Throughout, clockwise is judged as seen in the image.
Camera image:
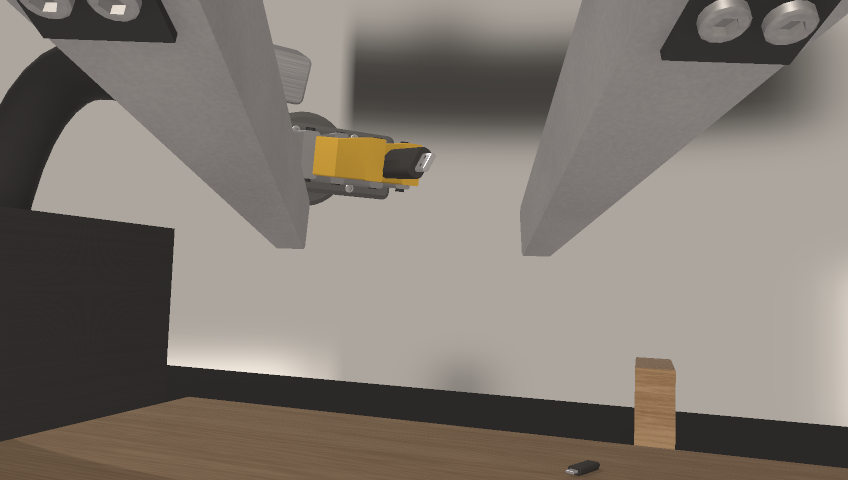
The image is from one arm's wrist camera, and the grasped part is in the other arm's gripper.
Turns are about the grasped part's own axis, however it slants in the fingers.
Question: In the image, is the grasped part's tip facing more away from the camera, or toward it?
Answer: Toward
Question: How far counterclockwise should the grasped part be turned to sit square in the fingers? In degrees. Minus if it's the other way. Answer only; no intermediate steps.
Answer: 26
